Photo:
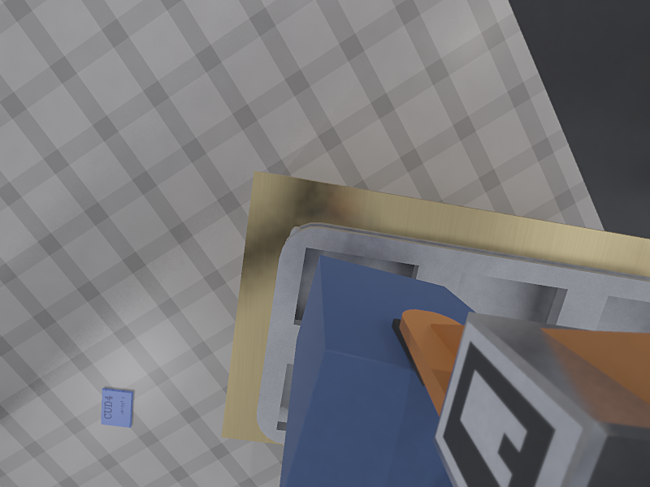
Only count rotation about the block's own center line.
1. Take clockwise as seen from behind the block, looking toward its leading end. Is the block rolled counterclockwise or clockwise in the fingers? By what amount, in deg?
Clockwise, 5°

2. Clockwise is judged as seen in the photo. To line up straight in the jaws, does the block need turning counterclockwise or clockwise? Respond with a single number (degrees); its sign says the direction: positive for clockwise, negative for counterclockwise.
-5
